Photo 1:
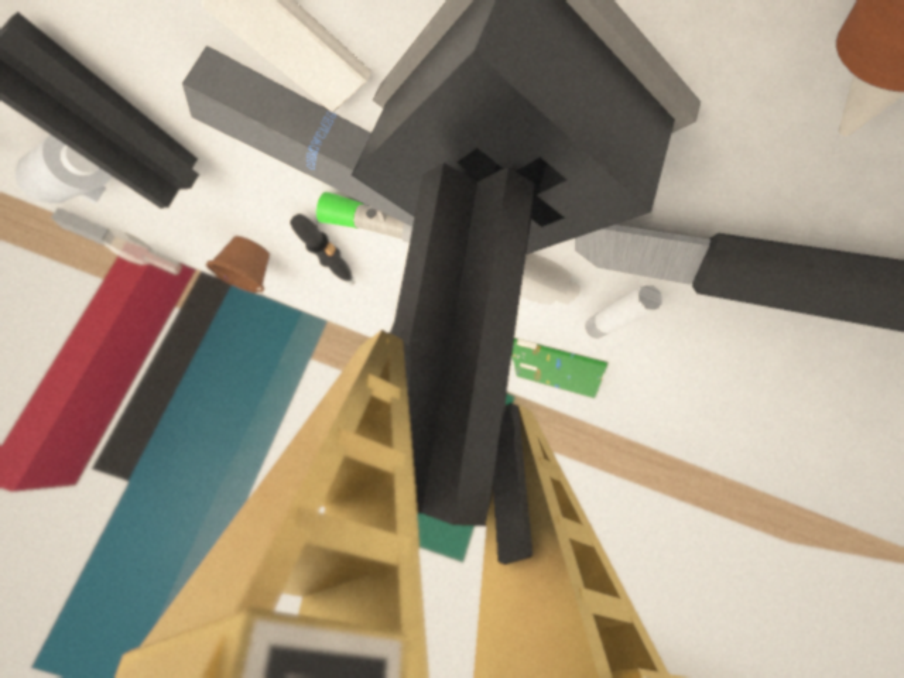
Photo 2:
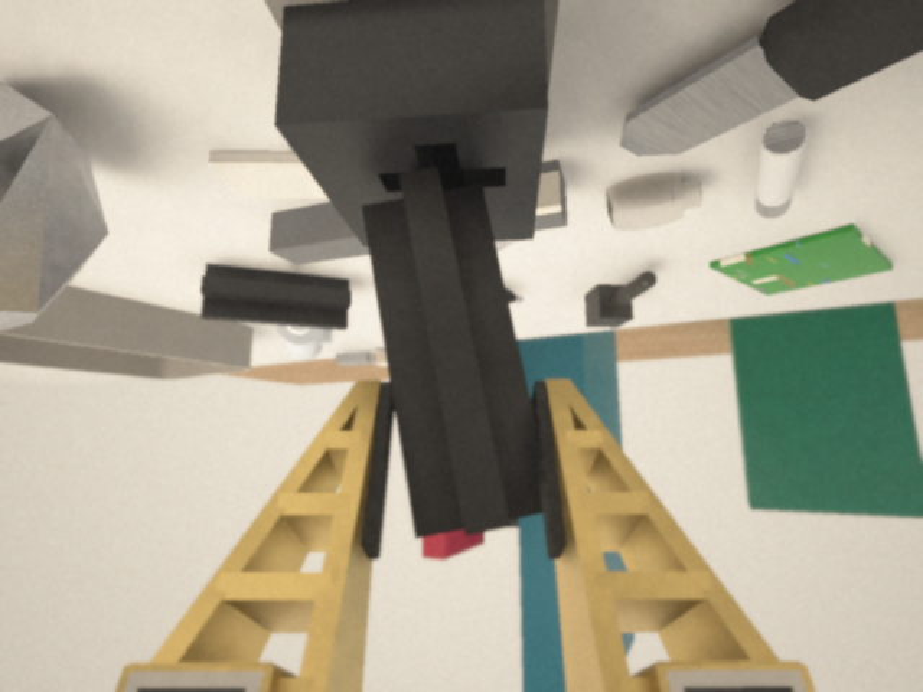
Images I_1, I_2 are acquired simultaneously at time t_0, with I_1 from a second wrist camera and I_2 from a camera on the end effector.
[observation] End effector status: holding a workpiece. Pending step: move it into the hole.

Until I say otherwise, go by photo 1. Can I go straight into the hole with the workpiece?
Not yet. Swing the workpiece's tail end 10° left and 4° towards the camera, pivoting on its tip. Turn it 5° counterclockwise, as seen from its tail end. Move the workpiece 6.5 mm right and 1.7 mm towards the camera. Then slide it straight in.
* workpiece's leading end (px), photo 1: (479,195)
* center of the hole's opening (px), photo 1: (512,190)
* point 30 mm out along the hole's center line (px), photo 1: (469,309)
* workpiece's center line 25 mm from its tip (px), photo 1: (461,300)
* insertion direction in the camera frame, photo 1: [0.33, -0.90, 0.29]
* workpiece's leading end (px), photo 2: (423,203)
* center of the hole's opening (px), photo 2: (443,180)
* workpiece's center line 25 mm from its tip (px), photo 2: (443,309)
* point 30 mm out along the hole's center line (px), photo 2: (443,316)
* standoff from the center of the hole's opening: 2.9 mm
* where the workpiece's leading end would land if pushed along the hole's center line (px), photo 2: (423,191)
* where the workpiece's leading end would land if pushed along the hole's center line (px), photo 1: (483,184)
